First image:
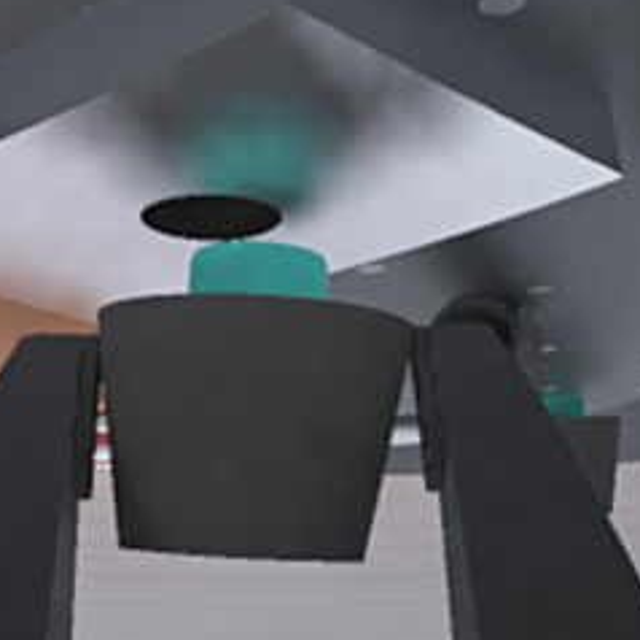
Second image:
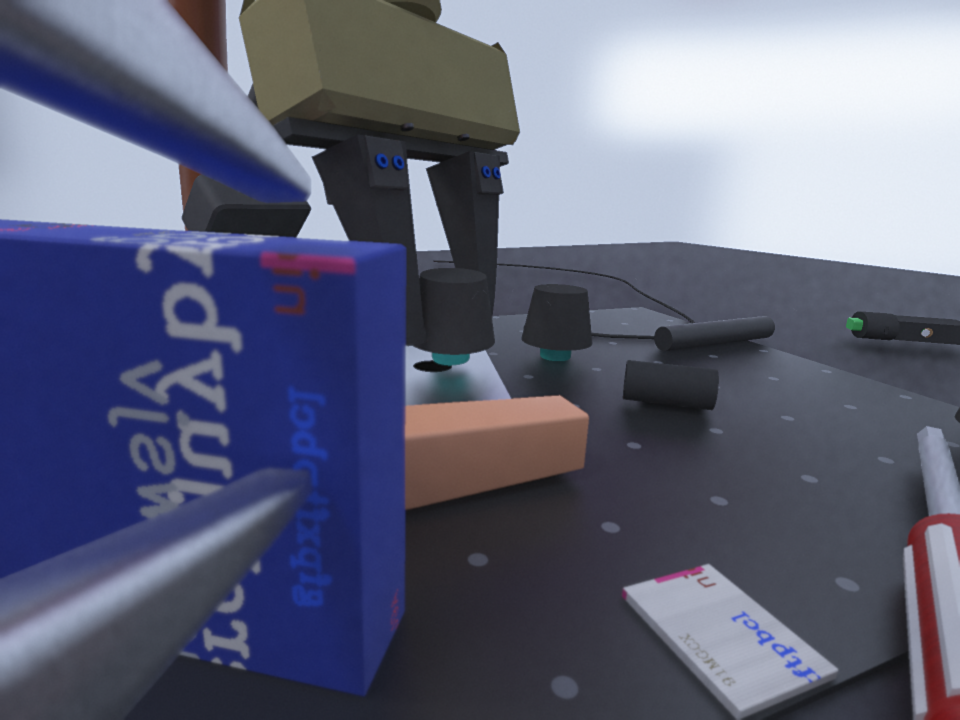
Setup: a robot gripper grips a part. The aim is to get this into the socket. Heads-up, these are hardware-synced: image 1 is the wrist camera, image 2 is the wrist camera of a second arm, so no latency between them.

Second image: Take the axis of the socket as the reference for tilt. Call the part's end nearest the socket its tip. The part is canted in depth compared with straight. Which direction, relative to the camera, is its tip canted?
Away from the camera
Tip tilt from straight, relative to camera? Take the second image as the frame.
4° away from the camera.
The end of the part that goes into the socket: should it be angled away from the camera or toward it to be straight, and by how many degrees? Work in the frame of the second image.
Toward the camera, 4°
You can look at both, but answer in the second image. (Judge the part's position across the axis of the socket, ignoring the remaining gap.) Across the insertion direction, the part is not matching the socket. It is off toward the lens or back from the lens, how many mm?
Back from the lens, 1.0 mm.
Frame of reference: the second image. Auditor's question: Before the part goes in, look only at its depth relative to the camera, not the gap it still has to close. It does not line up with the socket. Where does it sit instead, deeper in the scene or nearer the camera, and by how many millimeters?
Deeper in the scene, 1.0 mm
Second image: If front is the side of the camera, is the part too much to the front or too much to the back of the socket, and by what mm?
Too much to the back, 1.0 mm.
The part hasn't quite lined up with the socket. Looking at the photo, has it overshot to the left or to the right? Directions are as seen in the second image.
It has overshot to the right.
